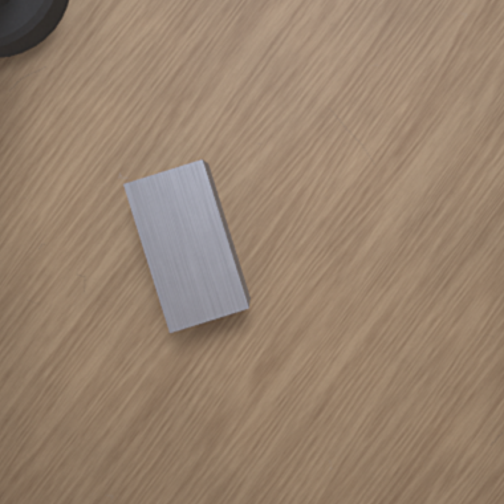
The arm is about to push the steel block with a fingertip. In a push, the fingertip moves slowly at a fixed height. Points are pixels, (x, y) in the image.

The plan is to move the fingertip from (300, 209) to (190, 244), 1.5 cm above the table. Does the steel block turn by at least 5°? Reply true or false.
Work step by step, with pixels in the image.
In the image, it goes mostly left.
The center of mass is at (190, 244).
The push's line passes through the center of mass.
Pushing left, through the center of mass, slides it with almost no turn.
Answer: false
